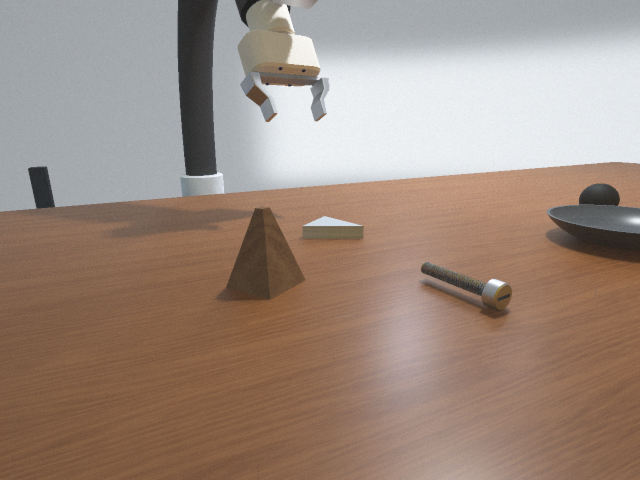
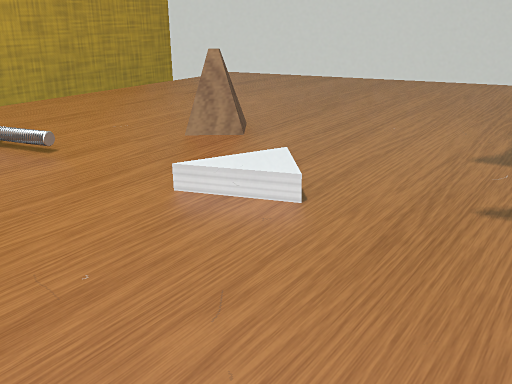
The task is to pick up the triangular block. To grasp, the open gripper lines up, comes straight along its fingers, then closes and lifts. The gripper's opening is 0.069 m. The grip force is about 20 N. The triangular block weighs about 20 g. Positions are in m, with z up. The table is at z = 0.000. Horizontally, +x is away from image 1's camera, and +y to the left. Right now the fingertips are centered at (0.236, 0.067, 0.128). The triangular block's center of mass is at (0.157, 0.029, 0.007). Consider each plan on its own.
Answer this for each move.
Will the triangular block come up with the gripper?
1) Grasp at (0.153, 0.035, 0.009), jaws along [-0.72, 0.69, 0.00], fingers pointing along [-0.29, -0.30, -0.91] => Yes
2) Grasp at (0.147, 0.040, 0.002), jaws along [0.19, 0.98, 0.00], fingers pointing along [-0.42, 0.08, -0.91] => No
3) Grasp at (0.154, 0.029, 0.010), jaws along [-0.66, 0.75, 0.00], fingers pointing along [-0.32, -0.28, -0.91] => Yes
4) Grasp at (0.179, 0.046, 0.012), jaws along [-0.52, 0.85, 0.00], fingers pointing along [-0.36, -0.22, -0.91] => No
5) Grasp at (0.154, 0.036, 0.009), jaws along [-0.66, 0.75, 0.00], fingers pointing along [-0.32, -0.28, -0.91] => Yes
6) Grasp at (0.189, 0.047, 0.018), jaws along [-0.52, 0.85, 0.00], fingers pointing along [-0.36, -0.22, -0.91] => No
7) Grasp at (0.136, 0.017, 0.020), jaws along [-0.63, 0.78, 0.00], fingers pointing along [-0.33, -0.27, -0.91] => No
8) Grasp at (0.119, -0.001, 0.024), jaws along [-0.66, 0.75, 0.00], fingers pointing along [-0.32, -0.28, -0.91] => No
